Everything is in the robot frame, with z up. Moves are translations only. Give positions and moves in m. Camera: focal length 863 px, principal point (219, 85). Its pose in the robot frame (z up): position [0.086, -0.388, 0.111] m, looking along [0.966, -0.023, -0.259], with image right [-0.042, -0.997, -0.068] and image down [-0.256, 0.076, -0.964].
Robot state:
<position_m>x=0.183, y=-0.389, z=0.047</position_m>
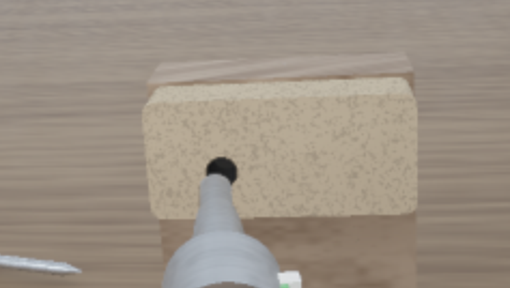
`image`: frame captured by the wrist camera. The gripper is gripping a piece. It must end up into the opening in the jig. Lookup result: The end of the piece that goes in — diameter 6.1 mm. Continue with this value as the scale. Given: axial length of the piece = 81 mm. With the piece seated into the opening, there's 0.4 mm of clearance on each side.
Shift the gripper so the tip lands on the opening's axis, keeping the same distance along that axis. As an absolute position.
x=0.183, y=-0.388, z=0.043
